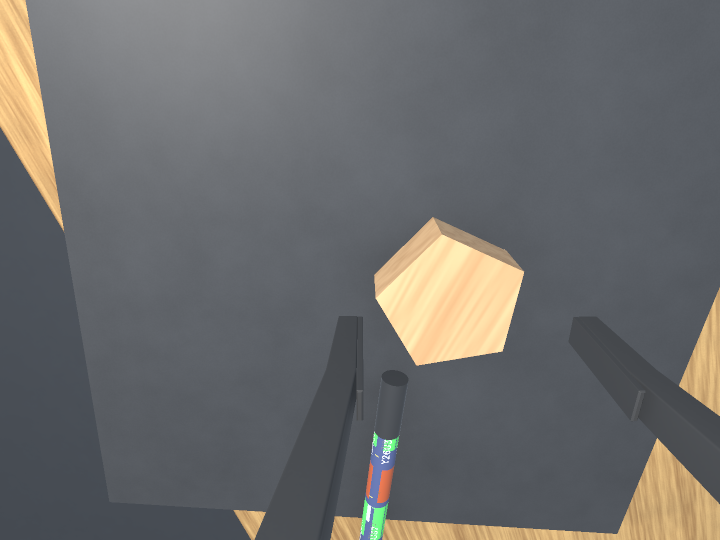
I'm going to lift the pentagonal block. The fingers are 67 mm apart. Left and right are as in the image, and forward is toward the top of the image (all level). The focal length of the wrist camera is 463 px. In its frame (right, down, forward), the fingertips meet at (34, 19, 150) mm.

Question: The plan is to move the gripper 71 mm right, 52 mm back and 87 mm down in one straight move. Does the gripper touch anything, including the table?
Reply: Yes

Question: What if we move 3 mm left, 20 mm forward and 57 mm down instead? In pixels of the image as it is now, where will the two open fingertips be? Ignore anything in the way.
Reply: (356, 220) and (515, 220)

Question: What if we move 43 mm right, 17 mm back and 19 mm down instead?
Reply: (476, 344) and (655, 345)

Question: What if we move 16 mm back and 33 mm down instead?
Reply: (362, 322) and (529, 322)

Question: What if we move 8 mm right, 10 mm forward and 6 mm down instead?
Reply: (386, 293) and (592, 294)
